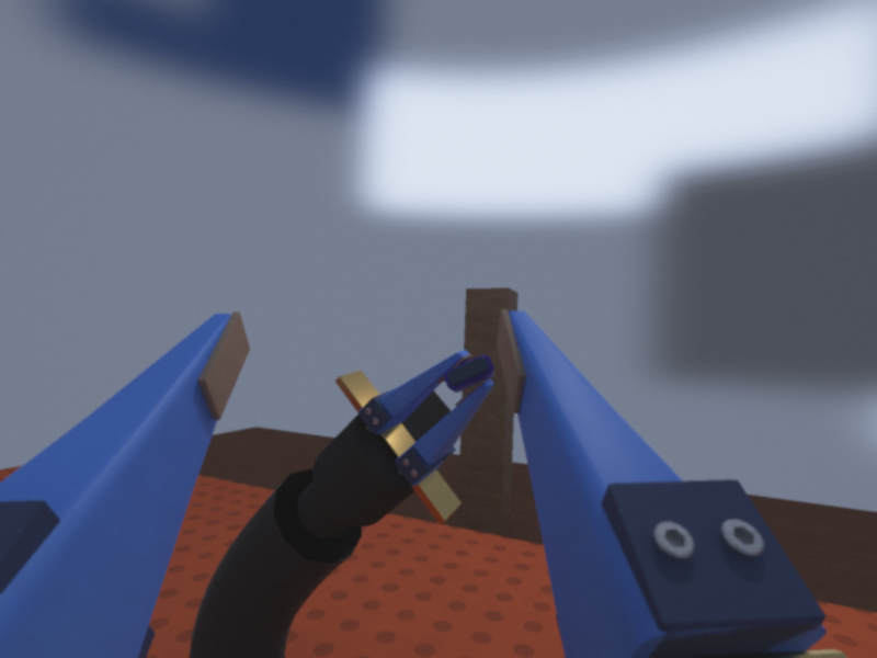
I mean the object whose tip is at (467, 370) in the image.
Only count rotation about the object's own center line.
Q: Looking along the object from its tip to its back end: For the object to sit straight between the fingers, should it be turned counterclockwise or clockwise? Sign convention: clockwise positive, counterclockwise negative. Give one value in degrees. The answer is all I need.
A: -15

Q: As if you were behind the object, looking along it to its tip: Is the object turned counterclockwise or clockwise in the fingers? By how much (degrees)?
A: Counterclockwise, 15 degrees

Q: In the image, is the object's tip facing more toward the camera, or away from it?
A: Toward
